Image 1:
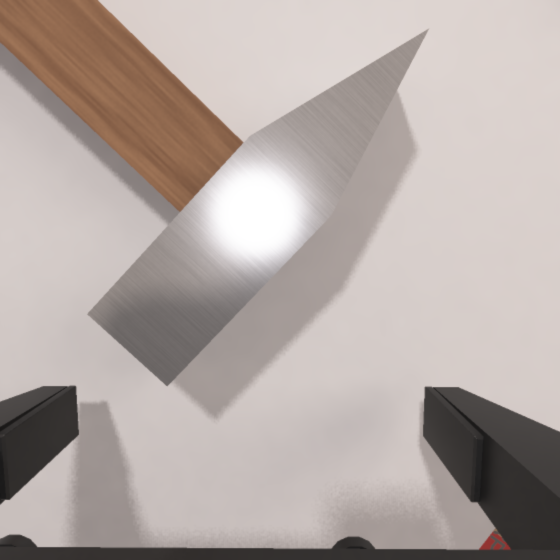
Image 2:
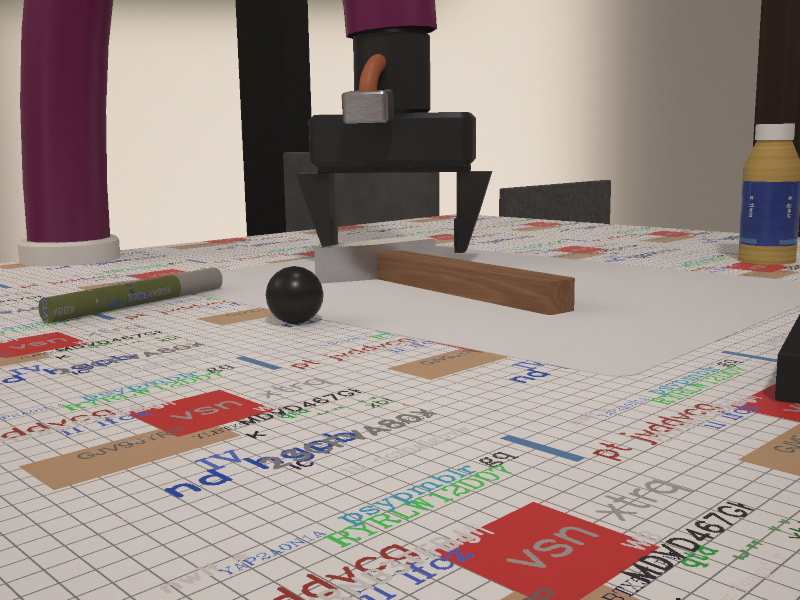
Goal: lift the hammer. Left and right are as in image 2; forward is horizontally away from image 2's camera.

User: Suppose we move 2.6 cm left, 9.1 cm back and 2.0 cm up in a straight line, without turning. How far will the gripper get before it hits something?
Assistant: All the way
